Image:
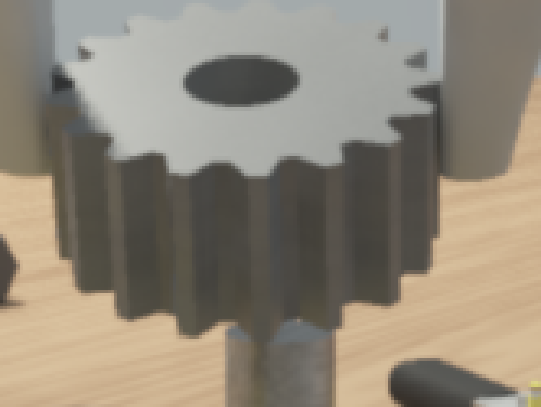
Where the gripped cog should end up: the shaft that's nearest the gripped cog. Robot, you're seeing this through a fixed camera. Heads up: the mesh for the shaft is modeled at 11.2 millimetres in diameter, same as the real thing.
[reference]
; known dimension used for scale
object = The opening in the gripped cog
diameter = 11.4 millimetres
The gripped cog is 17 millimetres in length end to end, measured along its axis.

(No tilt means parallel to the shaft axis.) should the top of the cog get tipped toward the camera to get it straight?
no
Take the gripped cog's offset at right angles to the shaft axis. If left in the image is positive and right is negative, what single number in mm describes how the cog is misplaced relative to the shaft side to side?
+3.1 mm
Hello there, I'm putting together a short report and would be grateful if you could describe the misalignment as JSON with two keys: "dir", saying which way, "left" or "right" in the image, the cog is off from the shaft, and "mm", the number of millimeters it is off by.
{"dir": "left", "mm": 3.1}
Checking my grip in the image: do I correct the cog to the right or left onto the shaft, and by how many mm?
Right, 3.1 mm
